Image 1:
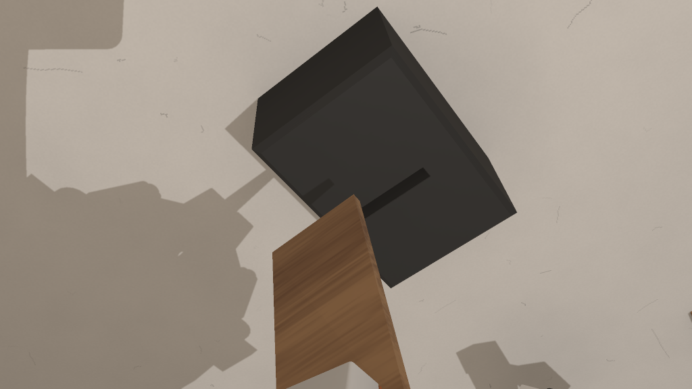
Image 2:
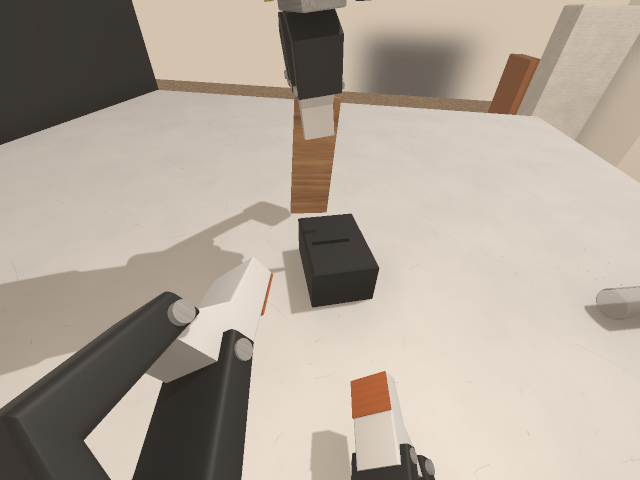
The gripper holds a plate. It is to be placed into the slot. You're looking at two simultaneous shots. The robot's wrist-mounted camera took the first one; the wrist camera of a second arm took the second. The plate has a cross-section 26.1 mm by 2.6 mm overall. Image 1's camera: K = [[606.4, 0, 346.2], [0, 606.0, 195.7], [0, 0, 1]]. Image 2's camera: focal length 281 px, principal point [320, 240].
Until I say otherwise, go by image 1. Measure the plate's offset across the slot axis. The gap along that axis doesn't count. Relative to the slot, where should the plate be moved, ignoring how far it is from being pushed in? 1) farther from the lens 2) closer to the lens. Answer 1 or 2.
1
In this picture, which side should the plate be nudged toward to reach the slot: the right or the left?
It should be nudged toward the right.
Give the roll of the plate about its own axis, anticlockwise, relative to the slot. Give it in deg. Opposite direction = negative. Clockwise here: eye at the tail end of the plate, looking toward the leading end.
0
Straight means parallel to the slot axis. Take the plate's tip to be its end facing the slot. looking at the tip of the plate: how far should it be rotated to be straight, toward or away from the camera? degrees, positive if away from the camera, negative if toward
-2°
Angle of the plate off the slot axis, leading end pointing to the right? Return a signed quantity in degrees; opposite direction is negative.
-3
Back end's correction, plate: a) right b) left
b
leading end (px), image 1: [315, 226]
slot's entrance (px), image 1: [386, 198]
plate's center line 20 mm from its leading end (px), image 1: [322, 276]
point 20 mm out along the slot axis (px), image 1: [395, 242]
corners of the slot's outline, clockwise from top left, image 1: [343, 220], [422, 167], [430, 176], [351, 227]
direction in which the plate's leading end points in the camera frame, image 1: [-0.12, -0.51, 0.85]
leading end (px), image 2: [308, 212]
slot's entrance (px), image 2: [330, 241]
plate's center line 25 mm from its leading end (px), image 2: [311, 180]
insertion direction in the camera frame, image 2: [-0.03, 0.77, 0.63]
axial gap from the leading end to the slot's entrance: 17.0 mm
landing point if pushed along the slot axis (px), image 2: [308, 230]
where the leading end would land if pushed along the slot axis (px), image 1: [313, 189]
